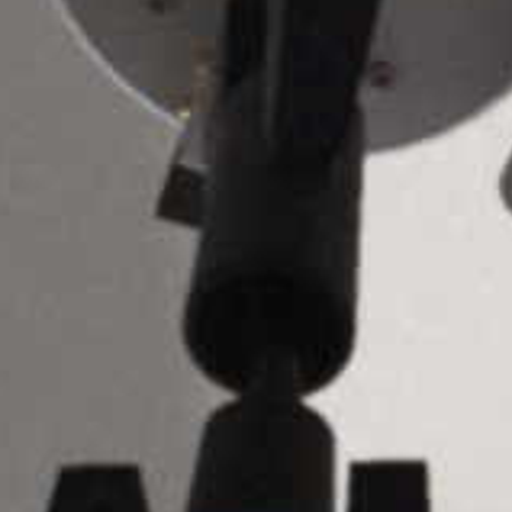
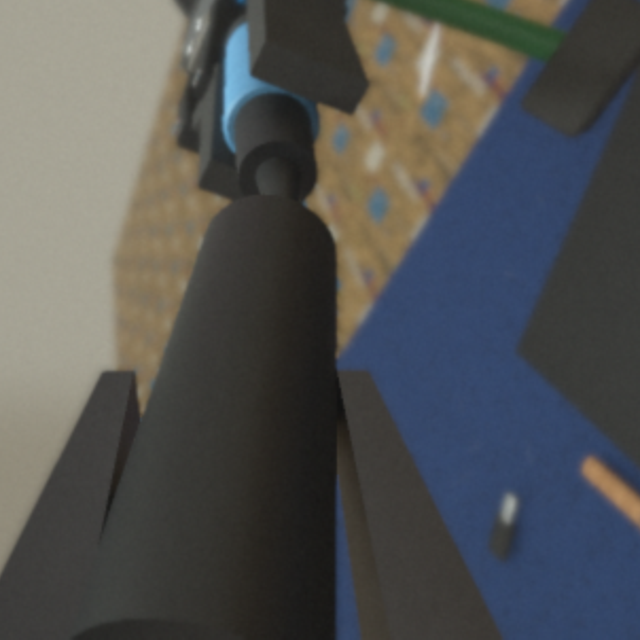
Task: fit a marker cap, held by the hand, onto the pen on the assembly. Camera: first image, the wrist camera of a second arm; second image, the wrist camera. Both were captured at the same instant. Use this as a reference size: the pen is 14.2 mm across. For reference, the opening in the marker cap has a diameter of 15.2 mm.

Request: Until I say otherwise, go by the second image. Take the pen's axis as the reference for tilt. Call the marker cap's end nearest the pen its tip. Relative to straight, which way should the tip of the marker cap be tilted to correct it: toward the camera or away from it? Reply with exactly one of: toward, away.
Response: toward

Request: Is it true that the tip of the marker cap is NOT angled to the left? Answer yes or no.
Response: yes

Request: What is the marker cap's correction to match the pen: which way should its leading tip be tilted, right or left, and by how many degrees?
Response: Left, 8 degrees

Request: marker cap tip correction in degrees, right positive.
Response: -8

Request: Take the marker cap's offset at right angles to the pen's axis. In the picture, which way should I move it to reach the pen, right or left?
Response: right

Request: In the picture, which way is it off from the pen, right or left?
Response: left
